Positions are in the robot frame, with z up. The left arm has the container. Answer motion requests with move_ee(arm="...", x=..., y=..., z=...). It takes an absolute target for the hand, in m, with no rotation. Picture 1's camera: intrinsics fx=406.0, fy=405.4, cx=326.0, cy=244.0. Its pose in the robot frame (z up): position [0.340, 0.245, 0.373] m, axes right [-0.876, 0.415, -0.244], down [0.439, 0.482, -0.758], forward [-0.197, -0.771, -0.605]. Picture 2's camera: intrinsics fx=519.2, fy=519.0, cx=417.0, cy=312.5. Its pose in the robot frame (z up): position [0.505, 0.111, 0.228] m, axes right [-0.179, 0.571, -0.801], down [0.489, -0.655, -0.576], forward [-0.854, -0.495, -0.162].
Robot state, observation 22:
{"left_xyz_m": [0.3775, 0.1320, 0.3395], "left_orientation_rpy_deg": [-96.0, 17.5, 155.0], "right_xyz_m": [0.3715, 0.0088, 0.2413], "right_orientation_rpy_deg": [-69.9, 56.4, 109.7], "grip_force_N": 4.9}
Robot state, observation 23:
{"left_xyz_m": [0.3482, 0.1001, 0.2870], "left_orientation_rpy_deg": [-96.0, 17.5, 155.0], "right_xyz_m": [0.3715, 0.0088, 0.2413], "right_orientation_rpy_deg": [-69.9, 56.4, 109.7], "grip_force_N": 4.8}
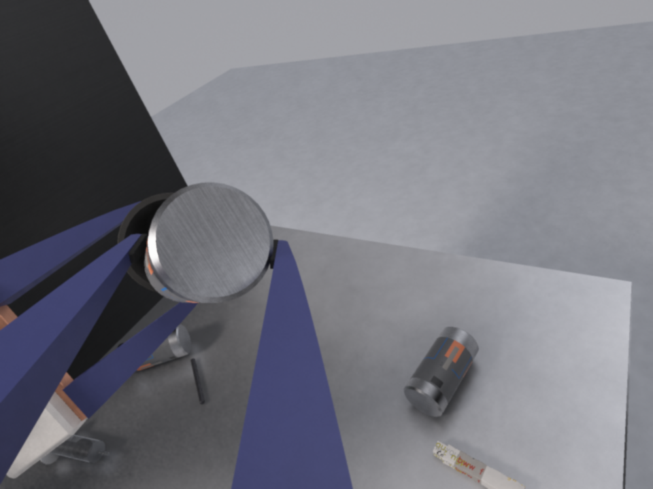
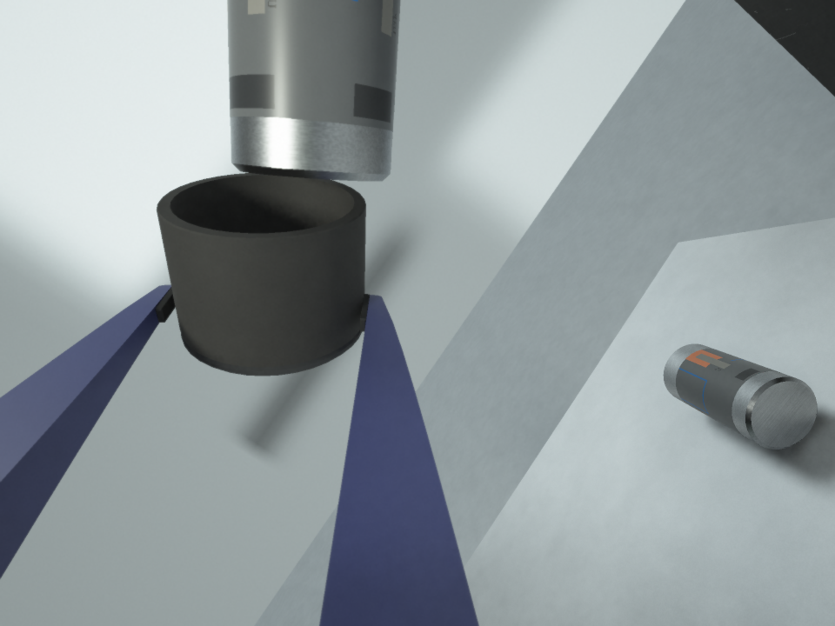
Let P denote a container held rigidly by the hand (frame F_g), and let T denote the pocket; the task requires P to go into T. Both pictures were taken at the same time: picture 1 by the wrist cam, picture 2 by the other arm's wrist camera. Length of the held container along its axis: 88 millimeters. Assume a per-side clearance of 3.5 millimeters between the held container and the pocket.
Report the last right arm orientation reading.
[-69.9, 56.4, 109.7]
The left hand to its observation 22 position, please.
move_ee(arm="left", x=0.3775, y=0.1320, z=0.3395)
